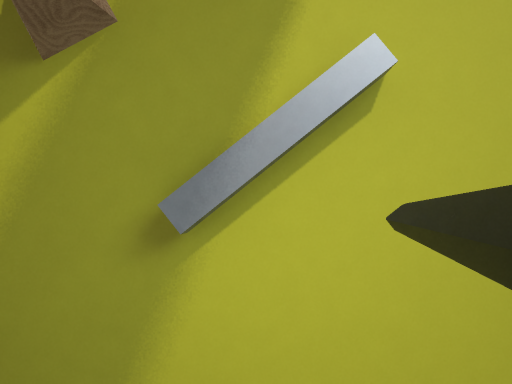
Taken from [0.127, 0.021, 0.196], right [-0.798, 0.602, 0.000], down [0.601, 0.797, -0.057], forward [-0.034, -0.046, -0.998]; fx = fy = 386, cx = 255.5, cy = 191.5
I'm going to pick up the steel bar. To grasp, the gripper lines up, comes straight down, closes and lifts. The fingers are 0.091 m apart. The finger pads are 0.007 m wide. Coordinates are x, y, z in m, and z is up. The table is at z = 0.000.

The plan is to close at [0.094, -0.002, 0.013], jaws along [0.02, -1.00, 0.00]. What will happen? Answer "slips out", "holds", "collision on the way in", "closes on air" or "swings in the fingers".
holds
